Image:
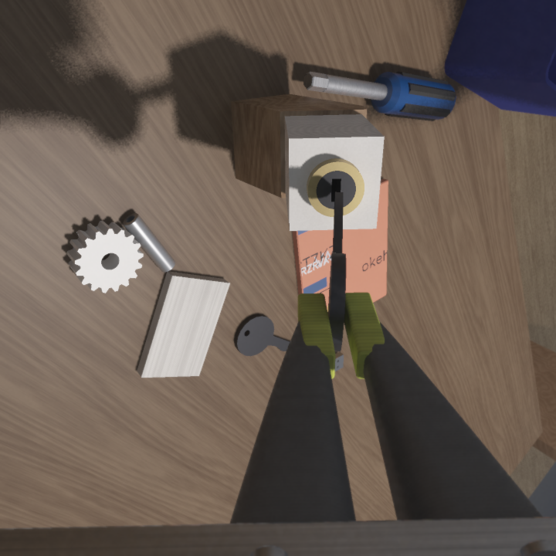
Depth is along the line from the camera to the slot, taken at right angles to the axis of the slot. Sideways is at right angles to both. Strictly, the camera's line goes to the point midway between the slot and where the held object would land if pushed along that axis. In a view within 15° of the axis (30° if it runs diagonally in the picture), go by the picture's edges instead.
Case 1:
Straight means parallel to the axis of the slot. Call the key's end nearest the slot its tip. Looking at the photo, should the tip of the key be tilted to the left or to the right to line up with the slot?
To the left.

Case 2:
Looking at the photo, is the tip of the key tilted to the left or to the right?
To the right.

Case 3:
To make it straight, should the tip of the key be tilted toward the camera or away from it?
The tip should be tilted 17° away from the camera.

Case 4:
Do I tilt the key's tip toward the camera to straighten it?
No.

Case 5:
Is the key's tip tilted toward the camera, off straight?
Yes.

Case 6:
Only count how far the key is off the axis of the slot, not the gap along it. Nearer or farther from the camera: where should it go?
nearer

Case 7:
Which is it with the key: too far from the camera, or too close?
Too far from the camera, 0.7 mm.

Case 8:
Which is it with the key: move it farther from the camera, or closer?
Move it closer to the camera, 0.7 mm.
